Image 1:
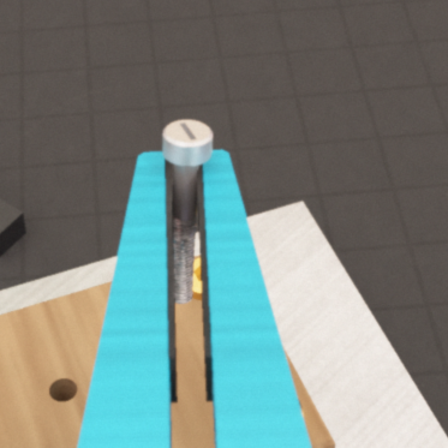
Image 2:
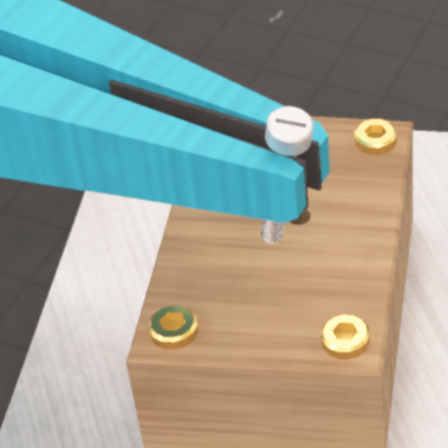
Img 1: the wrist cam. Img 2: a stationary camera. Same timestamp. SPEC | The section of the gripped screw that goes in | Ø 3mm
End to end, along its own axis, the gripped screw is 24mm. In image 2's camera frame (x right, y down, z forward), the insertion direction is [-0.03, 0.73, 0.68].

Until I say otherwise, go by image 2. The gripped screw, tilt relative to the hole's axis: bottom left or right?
Left

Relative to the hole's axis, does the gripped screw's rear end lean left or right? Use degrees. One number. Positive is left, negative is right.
-9

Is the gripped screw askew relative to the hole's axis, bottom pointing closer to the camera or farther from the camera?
Farther

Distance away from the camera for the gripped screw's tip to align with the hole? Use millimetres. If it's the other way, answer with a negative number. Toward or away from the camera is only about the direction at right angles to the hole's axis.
15.6
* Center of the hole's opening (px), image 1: (63, 390)
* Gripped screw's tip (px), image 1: (180, 296)
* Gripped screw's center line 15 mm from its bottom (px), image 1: (185, 196)
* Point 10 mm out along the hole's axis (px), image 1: (56, 341)
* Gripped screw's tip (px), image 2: (271, 235)
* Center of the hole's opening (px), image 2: (298, 216)
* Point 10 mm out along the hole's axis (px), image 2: (295, 167)
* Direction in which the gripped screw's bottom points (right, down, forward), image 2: [-0.21, 0.61, 0.76]
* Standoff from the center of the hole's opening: 12.3 mm
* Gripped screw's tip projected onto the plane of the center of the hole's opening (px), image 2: (277, 296)
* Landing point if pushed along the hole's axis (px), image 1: (183, 357)
